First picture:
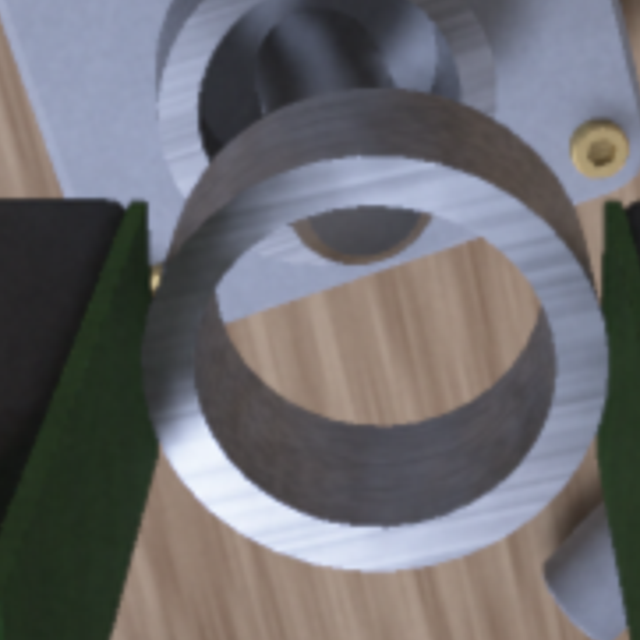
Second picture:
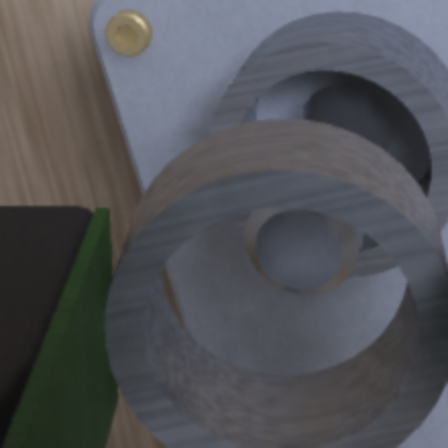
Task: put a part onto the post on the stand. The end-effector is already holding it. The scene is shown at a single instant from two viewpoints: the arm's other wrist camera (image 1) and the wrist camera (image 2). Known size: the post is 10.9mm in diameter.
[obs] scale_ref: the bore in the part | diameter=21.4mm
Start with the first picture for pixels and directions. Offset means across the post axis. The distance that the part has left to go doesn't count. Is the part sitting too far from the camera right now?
Yes
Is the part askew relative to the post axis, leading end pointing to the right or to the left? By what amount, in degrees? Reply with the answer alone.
right, 11°
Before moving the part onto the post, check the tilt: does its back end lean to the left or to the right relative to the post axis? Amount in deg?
left, 11°
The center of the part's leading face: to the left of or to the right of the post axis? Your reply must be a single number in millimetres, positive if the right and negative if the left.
-0.9
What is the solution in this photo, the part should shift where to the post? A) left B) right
B
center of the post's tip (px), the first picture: [365, 201]
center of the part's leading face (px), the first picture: [379, 281]
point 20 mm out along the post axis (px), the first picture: [419, 348]
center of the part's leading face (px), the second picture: [284, 265]
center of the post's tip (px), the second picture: [298, 250]
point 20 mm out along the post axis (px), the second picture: [246, 384]
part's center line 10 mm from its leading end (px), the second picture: [281, 330]
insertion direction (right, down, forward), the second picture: [0.18, -0.28, 0.94]
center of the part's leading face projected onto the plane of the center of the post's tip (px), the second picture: [300, 226]
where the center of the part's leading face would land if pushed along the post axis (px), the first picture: [363, 235]
